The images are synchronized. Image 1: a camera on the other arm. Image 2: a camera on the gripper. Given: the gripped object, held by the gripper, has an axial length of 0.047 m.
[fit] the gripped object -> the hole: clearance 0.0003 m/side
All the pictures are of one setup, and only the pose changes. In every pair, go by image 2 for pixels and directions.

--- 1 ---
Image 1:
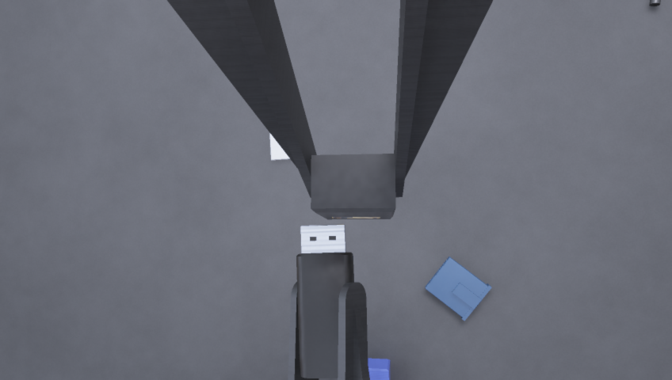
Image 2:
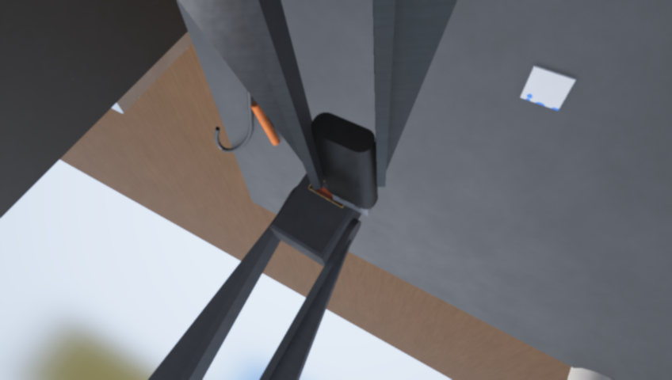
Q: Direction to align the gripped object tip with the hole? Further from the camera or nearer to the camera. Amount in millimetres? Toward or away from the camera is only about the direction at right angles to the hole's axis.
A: Further, 7.1 mm

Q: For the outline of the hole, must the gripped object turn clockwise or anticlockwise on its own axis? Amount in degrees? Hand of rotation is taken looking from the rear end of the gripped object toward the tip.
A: Clockwise, 3 deg
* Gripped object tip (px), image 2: (353, 203)

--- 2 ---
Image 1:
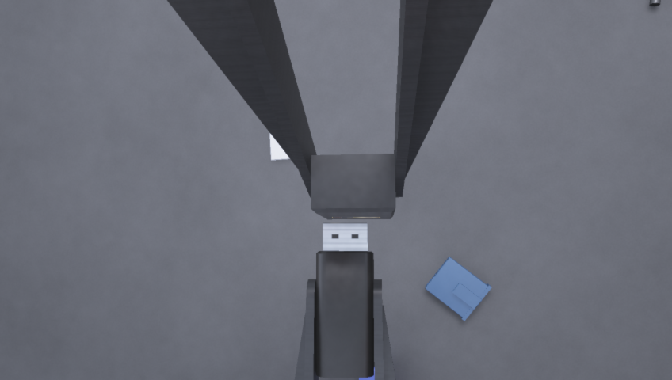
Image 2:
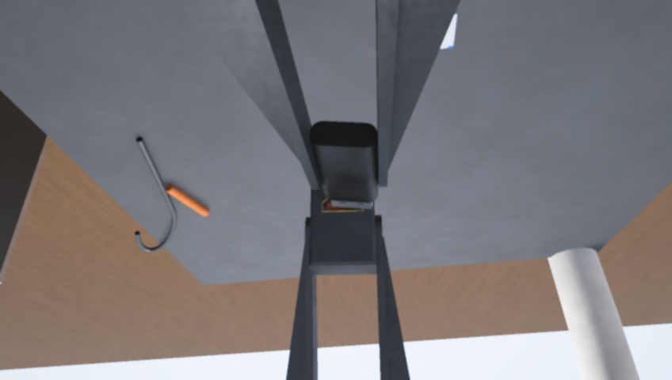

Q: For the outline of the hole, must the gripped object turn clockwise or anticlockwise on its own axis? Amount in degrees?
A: Anticlockwise, 6 deg
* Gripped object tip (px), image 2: (352, 202)

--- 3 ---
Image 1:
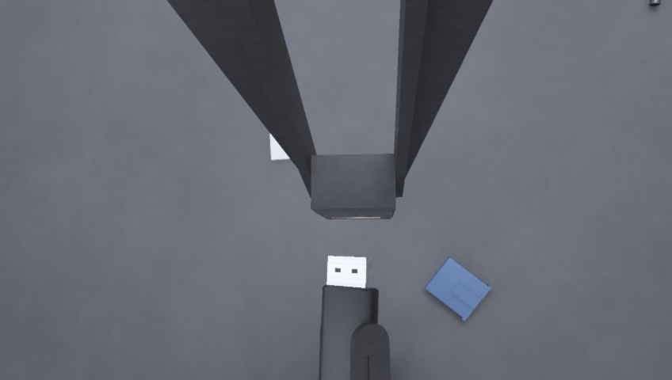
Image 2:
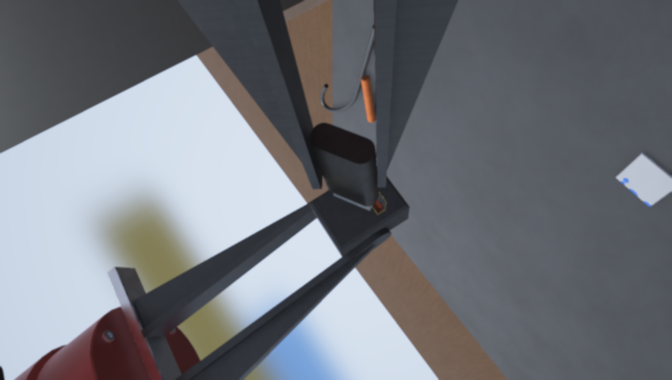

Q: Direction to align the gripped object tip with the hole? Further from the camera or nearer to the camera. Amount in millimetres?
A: Further, 4.4 mm

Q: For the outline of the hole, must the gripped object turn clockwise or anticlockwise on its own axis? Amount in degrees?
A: Clockwise, 32 deg
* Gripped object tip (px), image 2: (354, 197)

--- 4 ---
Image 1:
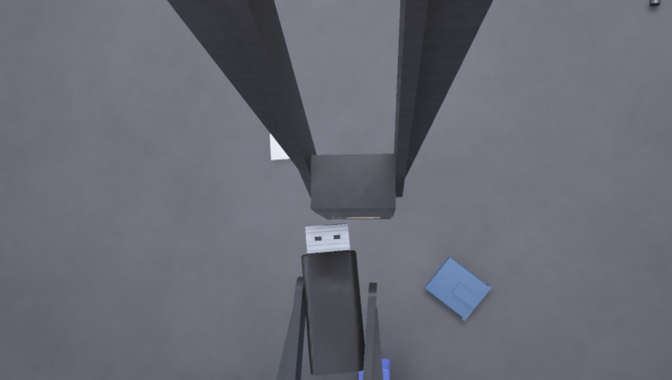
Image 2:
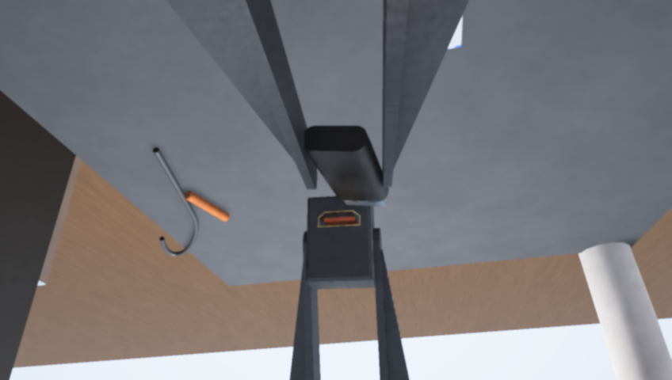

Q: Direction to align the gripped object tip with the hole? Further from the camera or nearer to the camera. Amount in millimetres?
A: Nearer, 2.0 mm

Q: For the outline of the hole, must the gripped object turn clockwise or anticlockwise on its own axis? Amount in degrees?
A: Anticlockwise, 8 deg
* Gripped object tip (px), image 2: (366, 200)

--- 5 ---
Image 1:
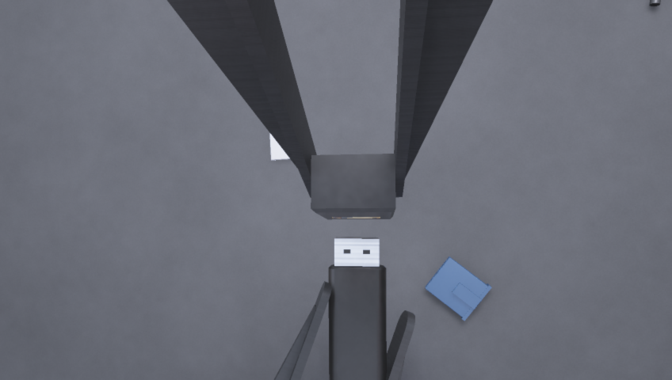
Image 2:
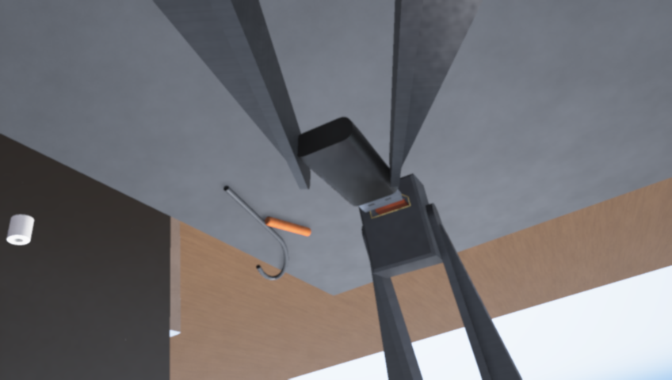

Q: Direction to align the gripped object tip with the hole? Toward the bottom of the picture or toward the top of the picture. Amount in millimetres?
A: 0.0 mm

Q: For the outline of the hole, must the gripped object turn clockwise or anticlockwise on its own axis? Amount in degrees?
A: 0 deg
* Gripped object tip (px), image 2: (382, 200)

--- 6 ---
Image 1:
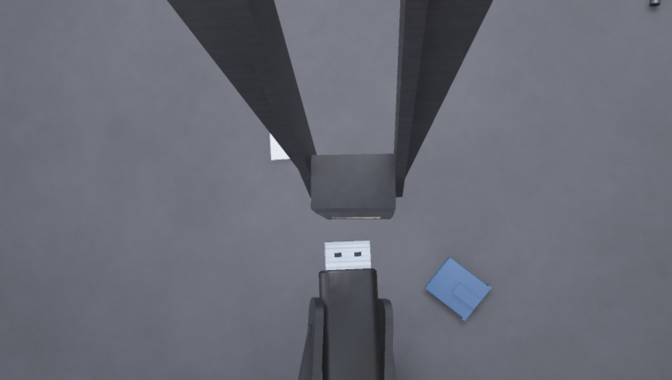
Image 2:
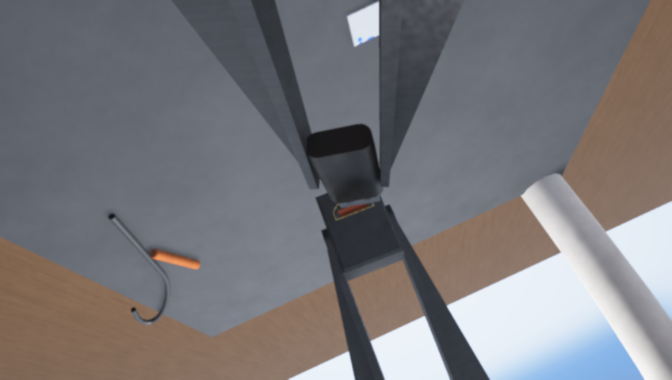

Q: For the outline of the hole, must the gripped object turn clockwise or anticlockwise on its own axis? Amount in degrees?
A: Anticlockwise, 12 deg
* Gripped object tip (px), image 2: (359, 198)
